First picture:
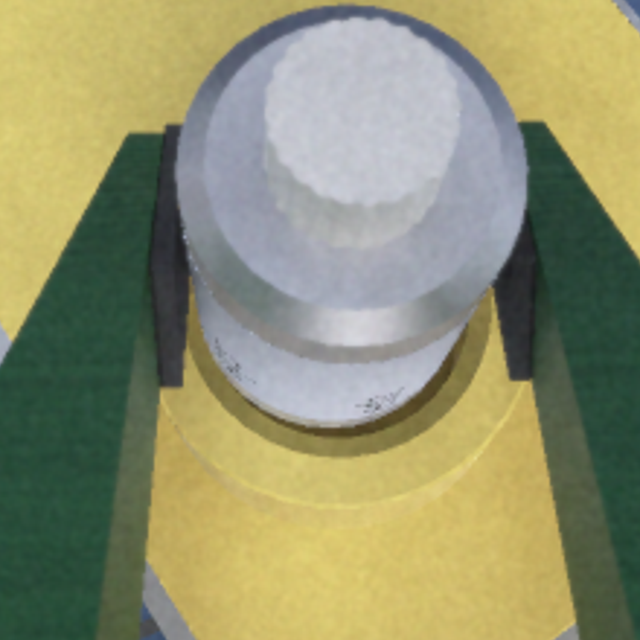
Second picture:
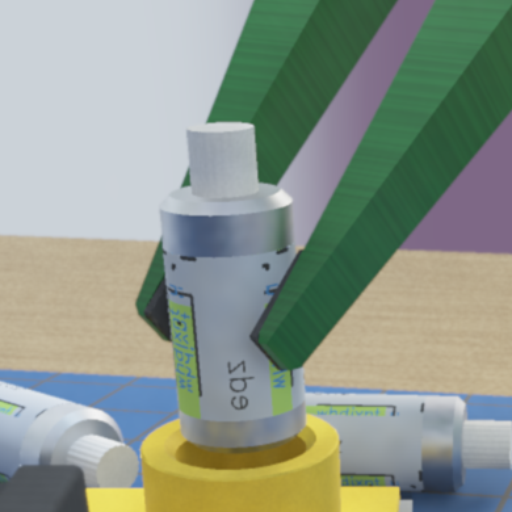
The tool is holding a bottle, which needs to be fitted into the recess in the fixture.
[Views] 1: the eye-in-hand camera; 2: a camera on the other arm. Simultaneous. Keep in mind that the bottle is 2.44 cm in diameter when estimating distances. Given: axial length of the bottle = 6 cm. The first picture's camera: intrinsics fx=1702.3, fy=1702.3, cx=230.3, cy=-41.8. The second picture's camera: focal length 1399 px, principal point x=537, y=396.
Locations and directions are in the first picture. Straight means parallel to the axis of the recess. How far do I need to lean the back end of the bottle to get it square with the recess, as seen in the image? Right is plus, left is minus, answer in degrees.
-2°
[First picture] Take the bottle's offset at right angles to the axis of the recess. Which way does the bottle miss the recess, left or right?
left
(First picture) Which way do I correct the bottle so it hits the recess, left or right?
right
